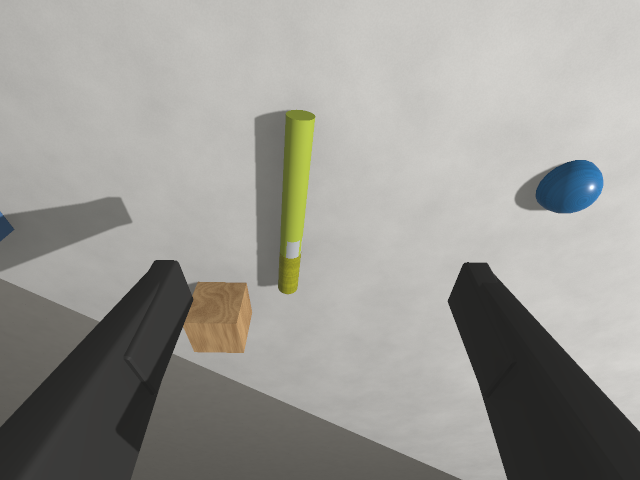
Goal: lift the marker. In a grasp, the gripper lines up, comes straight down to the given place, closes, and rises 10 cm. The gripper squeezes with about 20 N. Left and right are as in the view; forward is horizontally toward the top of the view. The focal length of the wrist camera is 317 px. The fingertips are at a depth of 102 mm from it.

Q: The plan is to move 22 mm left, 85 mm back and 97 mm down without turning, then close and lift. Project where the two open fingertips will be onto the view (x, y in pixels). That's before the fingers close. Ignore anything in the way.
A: (232, 261) and (350, 261)

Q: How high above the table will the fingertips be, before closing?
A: 16 mm

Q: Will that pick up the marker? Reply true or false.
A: false

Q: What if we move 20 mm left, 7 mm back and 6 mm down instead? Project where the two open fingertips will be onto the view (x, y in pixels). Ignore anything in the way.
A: (140, 281) and (385, 282)

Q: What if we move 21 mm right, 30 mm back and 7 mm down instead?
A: (265, 317) and (480, 319)

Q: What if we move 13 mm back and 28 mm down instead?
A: (217, 252) and (424, 253)
